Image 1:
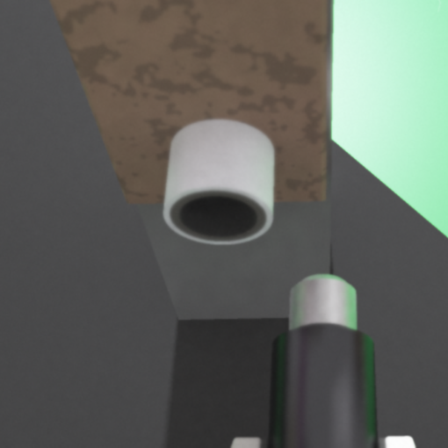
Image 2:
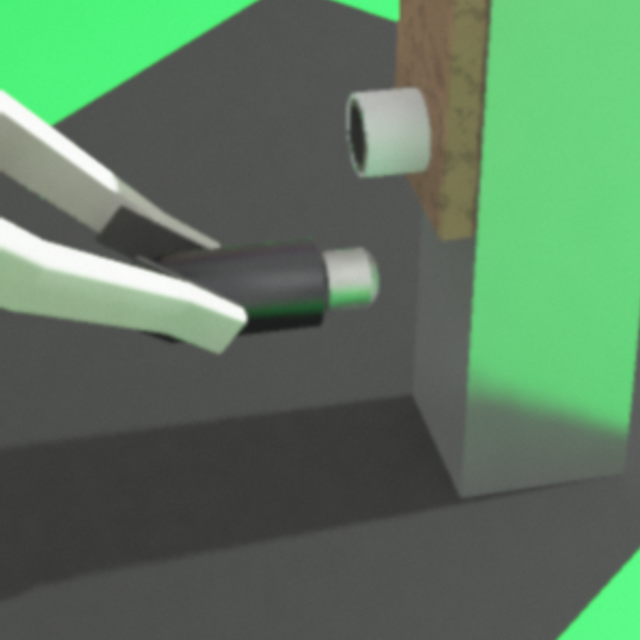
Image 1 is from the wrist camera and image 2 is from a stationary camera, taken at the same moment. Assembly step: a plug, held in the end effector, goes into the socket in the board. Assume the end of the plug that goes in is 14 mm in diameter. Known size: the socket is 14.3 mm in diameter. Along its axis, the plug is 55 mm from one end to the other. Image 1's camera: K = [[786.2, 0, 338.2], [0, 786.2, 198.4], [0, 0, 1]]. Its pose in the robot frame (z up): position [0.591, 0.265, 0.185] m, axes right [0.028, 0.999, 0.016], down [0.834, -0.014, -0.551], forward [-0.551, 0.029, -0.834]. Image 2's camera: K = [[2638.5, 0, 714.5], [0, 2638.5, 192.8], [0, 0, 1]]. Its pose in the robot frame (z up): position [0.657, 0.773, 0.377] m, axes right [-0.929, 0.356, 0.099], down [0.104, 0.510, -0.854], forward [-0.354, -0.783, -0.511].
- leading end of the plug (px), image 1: (323, 285)
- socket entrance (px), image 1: (218, 217)
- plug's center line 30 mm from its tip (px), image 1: (323, 424)
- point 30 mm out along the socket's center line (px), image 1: (208, 372)
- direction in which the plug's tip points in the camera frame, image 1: [-0.01, -0.83, 0.55]
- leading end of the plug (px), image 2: (373, 276)
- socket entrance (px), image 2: (357, 135)
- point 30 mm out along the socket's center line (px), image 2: (231, 147)
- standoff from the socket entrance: 0.2 mm
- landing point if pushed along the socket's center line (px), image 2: (374, 276)
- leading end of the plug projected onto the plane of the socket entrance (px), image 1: (323, 284)

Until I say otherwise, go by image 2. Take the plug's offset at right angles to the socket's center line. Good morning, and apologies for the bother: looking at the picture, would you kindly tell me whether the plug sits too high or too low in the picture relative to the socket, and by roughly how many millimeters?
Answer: Too low, by 33.5 mm

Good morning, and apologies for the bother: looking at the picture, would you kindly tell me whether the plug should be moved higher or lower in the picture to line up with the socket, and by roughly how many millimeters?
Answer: Higher, by 33.5 mm

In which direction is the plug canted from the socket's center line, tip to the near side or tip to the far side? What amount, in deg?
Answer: near side, 1°

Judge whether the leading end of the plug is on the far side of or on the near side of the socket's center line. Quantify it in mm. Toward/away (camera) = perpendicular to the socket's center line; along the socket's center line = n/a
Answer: near side, 1.5 mm

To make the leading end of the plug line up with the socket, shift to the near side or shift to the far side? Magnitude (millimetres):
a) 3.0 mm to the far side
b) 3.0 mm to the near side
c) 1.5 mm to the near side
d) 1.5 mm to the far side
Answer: d

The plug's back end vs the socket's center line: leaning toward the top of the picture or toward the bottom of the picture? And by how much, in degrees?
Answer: 0°

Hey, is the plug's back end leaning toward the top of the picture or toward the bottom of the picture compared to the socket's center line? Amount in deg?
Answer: 0°
